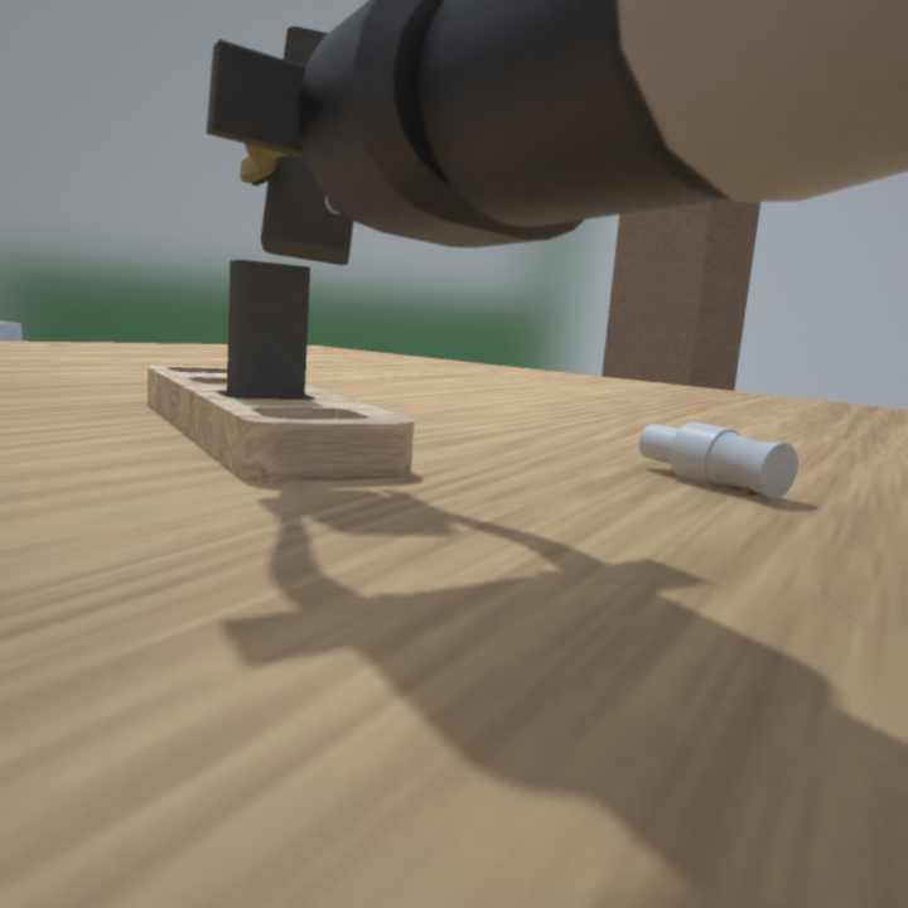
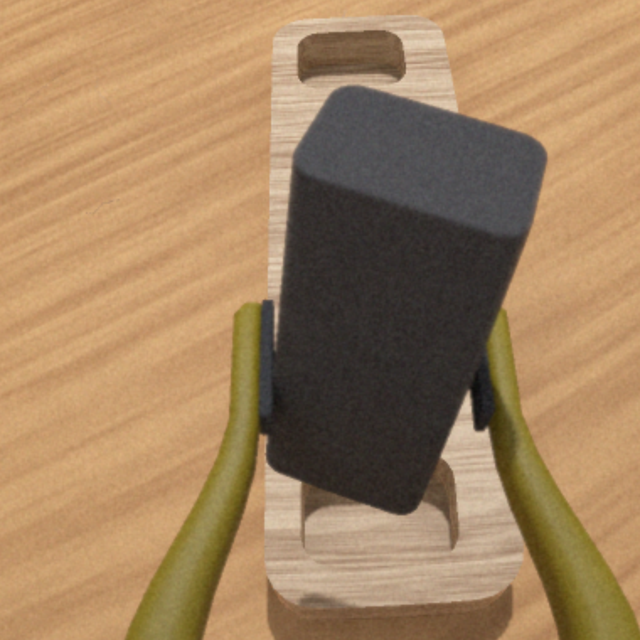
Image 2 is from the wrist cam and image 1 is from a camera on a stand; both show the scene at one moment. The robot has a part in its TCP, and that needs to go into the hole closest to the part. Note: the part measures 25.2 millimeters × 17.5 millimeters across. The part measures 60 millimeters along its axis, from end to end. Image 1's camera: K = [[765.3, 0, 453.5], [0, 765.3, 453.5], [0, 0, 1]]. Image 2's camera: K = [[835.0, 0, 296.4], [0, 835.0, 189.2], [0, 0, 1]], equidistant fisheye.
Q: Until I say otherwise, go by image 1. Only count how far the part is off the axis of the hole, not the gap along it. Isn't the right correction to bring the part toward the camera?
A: No
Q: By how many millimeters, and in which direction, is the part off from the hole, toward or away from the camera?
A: 5.9 mm toward the camera
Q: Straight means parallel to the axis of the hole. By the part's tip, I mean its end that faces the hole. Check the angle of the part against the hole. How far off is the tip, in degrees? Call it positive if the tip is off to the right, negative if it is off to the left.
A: -5°
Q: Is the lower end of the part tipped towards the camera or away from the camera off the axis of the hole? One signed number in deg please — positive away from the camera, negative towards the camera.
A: -11
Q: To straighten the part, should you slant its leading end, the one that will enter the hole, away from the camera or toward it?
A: away
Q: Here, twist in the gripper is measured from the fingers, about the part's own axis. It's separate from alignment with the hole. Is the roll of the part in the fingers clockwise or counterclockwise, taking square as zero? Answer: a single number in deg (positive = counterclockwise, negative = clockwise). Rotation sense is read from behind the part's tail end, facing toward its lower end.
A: -21
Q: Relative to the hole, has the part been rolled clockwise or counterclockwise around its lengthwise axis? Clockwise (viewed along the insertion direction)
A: Clockwise
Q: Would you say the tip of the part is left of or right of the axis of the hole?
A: Left
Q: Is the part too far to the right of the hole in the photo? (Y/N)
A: N
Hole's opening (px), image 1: [310, 413]
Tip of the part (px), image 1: [305, 252]
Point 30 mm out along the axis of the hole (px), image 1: [314, 315]
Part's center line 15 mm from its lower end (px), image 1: [312, 201]
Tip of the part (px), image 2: [354, 449]
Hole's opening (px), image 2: [379, 508]
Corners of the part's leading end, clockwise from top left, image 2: [299, 381], [444, 431], [414, 521], [258, 466]
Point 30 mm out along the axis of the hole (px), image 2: [382, 460]
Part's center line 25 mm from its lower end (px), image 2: [377, 356]
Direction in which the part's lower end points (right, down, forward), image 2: [-0.07, 0.74, 0.67]
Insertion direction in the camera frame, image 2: [0.07, 0.63, 0.78]
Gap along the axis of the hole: 47.9 mm
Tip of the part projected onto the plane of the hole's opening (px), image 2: [355, 529]
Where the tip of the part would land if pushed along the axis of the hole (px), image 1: [298, 415]
